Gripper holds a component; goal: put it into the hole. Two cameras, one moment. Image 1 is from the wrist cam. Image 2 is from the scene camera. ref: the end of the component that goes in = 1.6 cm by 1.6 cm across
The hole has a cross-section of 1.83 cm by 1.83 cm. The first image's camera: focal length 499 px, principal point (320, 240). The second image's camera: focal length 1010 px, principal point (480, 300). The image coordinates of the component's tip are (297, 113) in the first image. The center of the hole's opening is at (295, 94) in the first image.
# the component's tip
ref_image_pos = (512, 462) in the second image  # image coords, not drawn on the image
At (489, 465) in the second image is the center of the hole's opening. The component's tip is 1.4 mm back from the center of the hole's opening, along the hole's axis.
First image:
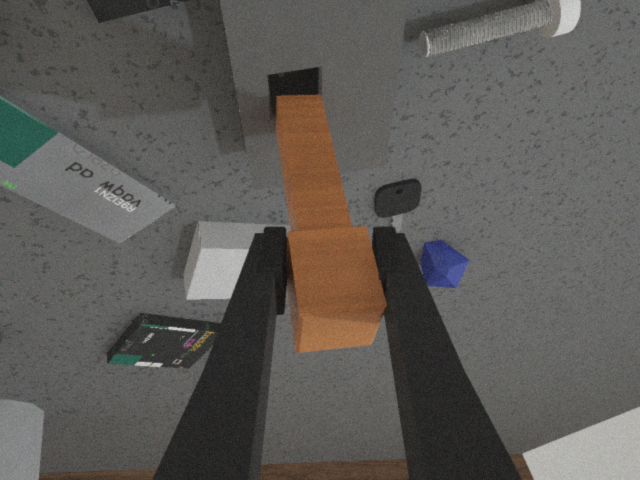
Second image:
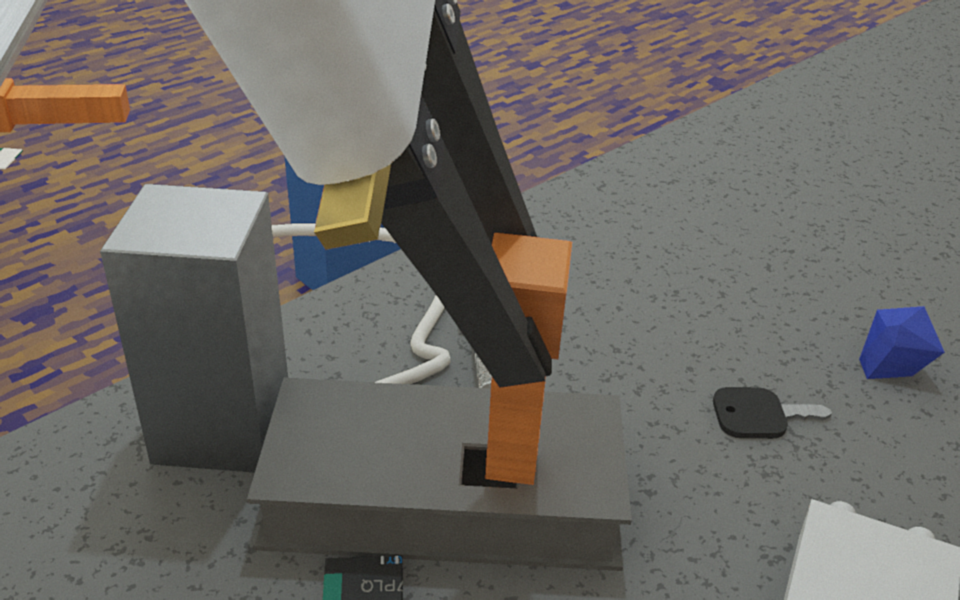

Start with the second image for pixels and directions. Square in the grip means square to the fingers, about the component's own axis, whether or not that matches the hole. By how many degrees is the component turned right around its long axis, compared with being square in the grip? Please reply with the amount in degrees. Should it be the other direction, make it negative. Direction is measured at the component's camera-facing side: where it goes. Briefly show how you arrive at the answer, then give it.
Across its tip, its midline runs from (488, 459) to (535, 465)
Square in the fingers, that would run from (488, 461) to (536, 464)
So it's rolled about 5° left
=> -5
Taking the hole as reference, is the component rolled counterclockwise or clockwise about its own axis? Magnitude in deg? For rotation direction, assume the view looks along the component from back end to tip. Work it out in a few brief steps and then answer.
Across its tip, its midline runs from (488, 459) to (535, 465)
Matched to the hole, that would run from (488, 461) to (536, 464)
So it's rolled about 5° clockwise
=> Clockwise, 5°
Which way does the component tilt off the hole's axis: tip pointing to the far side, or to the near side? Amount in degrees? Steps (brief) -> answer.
Tip at (512, 462)
50 mm back along its center line: (521, 358)
If it were straight, that would be at (520, 348)
The difference has a component of 9.5 px to the near side
At about 2.1 px/mm, that's 9.5 / 2.1 = 4.5 mm
Its back end leans asin(4.5 / 50) = 5° that way, so its tip points to the far side
=> Far side, 5°
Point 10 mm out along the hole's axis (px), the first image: (301, 111)
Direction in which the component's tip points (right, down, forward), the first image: [-0.15, -0.80, 0.58]
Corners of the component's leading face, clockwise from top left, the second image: (491, 441), (538, 447), (533, 484), (485, 478)
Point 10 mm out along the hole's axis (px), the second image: (490, 444)
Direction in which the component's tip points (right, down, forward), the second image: [-0.03, 0.74, 0.67]
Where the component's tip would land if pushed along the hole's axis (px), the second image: (512, 465)
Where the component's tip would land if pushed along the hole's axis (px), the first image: (297, 110)
